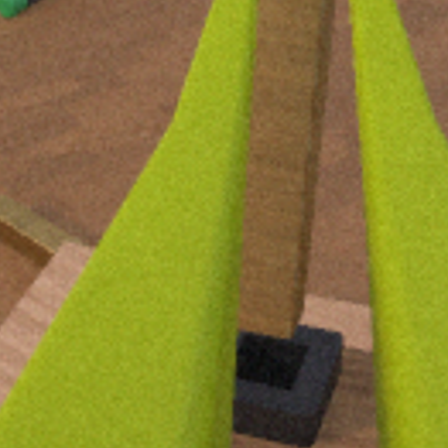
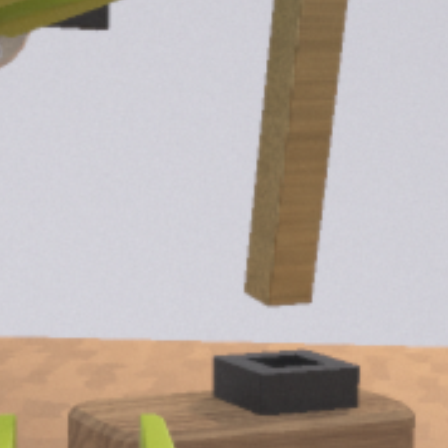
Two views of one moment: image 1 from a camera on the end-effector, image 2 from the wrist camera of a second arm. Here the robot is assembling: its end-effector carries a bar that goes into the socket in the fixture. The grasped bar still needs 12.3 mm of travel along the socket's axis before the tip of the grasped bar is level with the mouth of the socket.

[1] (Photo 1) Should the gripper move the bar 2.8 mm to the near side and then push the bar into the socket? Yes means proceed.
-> No. That move goes the wrong way. Swing the bar's upper end 3° left and 10° to the near side, pivoting on its leading end. Turn it 2° clockwise, as seen from its upper end. Move the bar 2.8 mm to the far side. Then guide it straight in.
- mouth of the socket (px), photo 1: (267, 360)
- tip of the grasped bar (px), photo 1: (267, 318)
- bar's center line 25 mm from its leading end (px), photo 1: (280, 180)
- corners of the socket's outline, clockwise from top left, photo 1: (245, 332), (309, 346), (291, 390), (224, 375)
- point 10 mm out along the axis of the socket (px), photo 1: (268, 317)
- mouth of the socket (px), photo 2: (285, 361)
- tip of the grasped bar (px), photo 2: (277, 297)
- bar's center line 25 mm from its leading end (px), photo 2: (291, 171)
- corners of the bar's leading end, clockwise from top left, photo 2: (242, 291), (286, 288), (313, 303), (268, 307)
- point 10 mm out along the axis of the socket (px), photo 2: (286, 310)
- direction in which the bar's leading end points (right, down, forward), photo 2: [-0.06, 0.92, 0.38]
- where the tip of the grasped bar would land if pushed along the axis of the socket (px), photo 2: (275, 359)
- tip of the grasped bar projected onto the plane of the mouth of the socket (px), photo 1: (266, 372)
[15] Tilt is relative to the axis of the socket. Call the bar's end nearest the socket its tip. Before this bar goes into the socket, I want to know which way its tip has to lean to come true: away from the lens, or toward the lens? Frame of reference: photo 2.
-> Toward the lens
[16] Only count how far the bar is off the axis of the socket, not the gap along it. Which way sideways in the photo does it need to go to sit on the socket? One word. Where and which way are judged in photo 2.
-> right
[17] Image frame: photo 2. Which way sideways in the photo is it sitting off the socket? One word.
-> left
